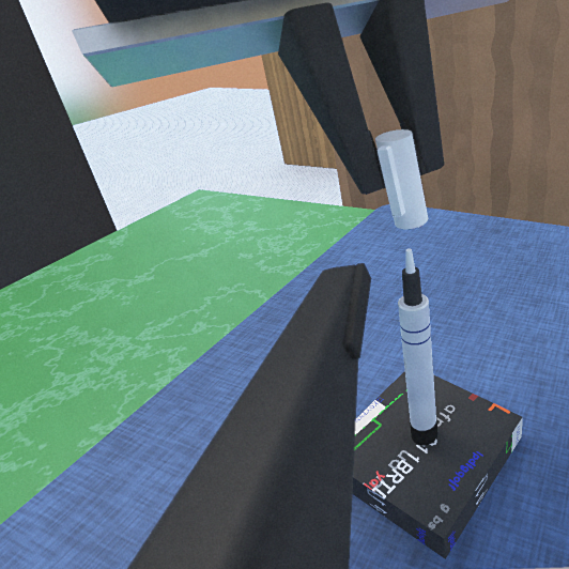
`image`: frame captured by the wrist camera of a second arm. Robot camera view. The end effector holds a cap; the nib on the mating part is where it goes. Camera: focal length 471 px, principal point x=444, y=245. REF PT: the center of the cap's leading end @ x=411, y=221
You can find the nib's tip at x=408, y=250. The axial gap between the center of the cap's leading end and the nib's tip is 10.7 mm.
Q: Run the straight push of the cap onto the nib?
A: Not yet. Swing the cap's rear end 7° right, pivoting on its leading end. Move the cap 1.7 mm left and 0.8 mm away from the camera. Then slide it straight on.
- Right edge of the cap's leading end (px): x=428, y=218
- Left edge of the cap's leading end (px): x=395, y=224
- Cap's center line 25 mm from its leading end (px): x=395, y=146
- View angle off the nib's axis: 60°
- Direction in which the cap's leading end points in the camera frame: [0.15, 0.85, 0.50]
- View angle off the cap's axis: 64°
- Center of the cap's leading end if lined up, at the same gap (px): x=406, y=221
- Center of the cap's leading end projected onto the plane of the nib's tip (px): x=413, y=250
